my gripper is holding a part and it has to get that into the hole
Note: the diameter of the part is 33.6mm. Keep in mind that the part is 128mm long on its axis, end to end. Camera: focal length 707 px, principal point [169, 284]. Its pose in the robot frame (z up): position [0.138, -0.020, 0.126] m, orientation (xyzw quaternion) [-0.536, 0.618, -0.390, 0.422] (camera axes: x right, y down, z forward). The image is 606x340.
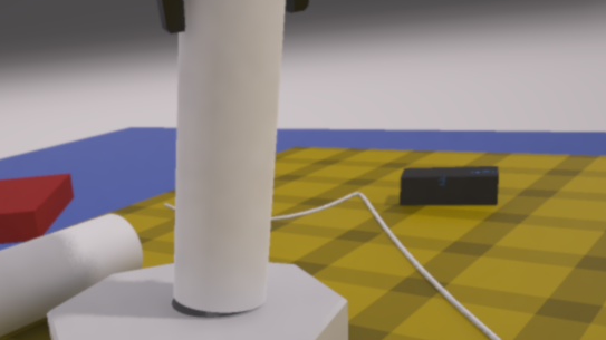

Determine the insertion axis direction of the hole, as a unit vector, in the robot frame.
[0.00, 0.00, -1.00]
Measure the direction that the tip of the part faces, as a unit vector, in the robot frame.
[-0.01, 0.12, -0.99]
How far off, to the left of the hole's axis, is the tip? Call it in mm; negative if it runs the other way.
-1
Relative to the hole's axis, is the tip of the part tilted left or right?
Left
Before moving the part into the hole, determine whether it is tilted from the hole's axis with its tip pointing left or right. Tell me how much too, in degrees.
Left, 7°
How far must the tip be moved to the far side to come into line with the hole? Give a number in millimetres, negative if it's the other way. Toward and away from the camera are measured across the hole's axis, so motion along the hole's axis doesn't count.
3
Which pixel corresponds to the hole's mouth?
[217, 299]
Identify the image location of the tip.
[219, 295]
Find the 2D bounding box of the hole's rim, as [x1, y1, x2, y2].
[171, 282, 263, 317]
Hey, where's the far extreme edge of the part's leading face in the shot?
[218, 281]
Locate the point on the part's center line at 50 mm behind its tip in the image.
[225, 158]
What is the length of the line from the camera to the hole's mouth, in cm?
26.2 cm
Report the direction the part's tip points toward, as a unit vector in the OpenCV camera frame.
[-0.02, 0.95, 0.32]
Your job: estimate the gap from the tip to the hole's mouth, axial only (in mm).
2 mm
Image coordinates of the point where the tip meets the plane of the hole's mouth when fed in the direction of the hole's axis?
[219, 301]
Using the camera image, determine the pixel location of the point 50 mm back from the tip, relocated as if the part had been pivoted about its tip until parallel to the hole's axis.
[207, 159]
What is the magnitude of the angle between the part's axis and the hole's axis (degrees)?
7°
